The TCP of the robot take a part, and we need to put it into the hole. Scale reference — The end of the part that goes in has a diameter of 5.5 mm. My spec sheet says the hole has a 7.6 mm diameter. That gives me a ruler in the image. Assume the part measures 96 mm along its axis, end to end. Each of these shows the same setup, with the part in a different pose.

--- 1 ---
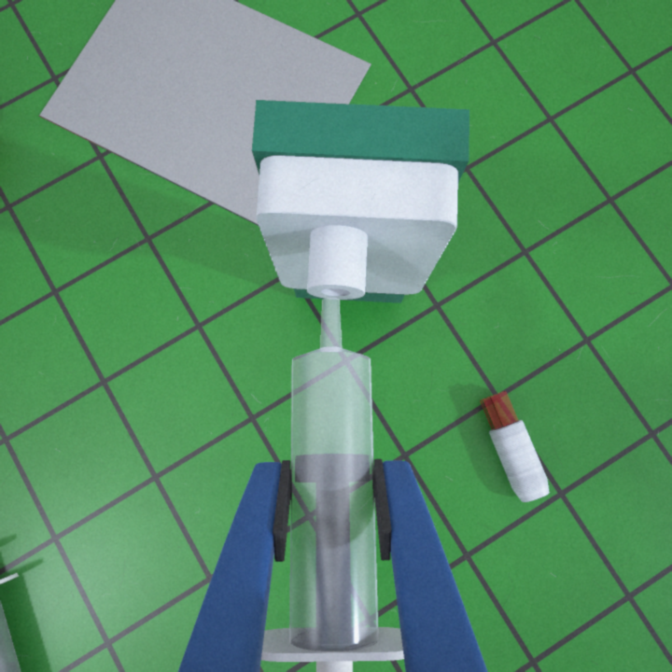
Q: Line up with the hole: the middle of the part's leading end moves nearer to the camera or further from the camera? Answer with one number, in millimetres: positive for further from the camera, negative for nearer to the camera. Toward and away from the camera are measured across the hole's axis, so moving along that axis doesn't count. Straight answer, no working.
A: 1

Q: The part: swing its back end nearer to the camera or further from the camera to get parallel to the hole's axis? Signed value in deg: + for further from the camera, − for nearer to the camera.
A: 5.4
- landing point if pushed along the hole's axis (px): (331, 291)

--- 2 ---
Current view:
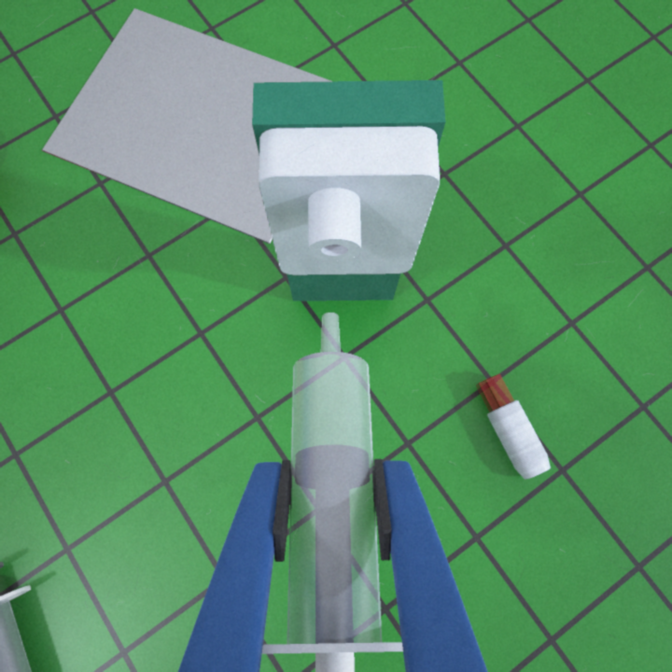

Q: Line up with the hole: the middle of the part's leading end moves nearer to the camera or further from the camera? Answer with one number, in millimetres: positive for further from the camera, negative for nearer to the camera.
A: 0

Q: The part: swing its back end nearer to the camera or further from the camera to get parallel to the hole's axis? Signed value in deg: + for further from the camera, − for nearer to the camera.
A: 13.9
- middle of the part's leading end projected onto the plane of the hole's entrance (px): (329, 250)

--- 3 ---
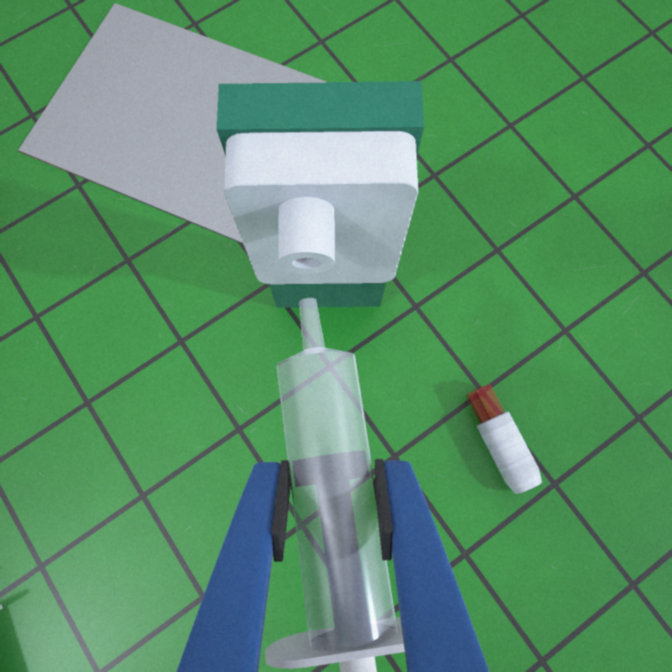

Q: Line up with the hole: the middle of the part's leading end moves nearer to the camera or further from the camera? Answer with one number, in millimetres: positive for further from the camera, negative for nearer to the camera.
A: 2

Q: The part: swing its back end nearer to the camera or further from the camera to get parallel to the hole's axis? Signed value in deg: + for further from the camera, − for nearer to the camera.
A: -0.2
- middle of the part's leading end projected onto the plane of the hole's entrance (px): (307, 259)

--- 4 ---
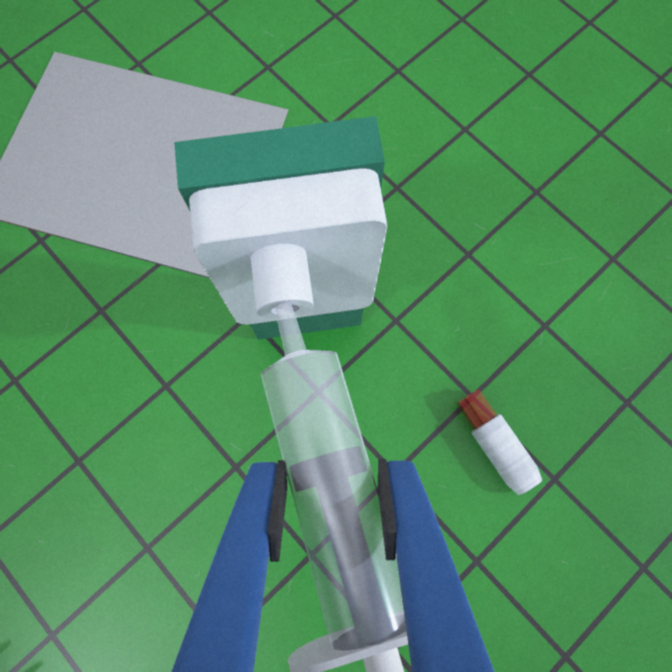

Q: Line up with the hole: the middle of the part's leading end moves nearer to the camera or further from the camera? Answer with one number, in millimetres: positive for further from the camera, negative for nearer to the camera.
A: 4
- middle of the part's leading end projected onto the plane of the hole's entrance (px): (282, 304)
